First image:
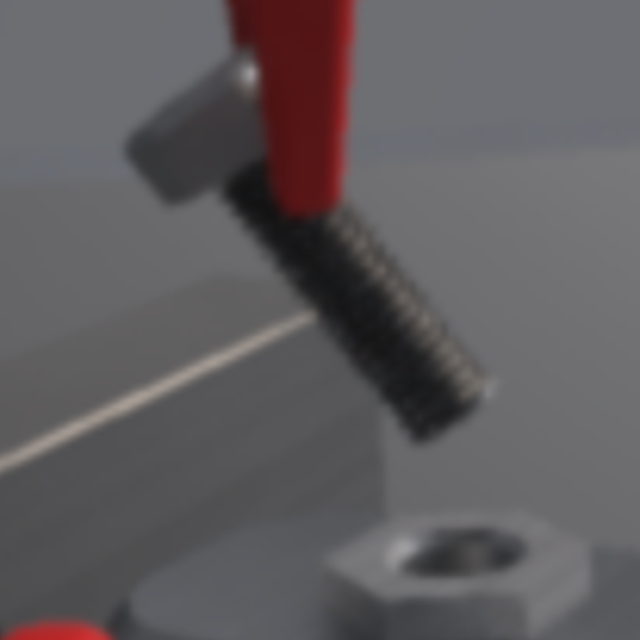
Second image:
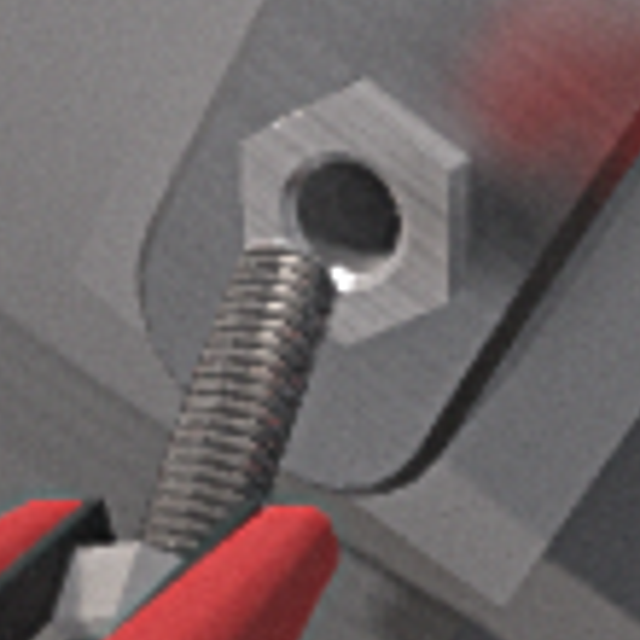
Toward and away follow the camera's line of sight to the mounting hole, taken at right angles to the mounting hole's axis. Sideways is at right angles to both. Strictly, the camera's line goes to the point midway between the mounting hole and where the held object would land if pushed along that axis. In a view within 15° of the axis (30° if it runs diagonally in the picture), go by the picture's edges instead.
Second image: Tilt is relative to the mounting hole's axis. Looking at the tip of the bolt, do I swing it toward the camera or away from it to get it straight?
Away
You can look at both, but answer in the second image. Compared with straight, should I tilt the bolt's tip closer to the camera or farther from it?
Farther from the camera.
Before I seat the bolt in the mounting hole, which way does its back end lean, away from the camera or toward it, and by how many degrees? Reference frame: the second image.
Away from the camera, by 20.9 degrees.
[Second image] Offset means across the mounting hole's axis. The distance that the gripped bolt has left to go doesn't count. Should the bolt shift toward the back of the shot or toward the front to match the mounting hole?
Toward the back
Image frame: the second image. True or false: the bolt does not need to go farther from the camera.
False
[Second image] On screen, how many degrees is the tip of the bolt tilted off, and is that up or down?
28.1°, up
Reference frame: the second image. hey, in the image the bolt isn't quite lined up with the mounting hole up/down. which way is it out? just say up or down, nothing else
down
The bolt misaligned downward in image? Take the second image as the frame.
Yes
